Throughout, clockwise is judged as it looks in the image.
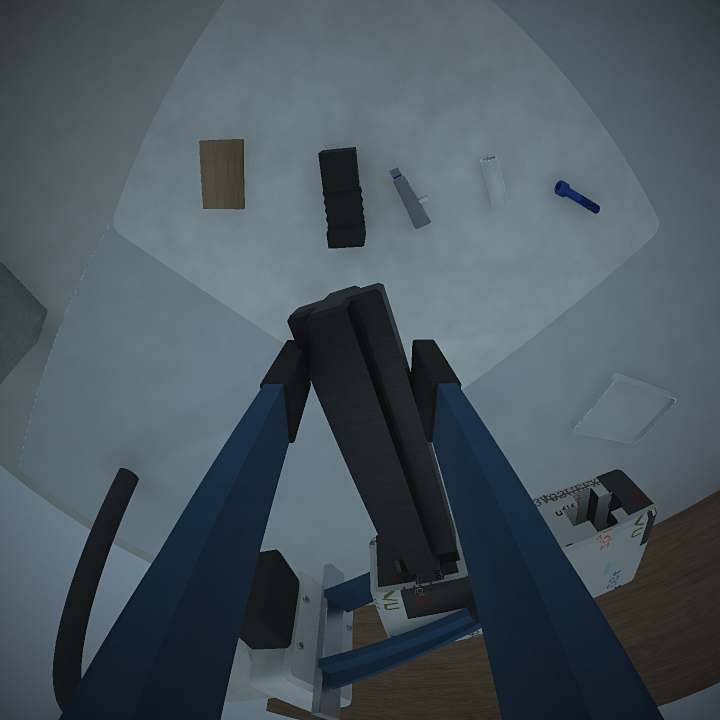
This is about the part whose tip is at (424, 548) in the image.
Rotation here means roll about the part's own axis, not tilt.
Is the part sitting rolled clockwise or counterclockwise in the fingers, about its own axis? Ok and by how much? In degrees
clockwise, 7 degrees
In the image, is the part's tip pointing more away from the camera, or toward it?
away
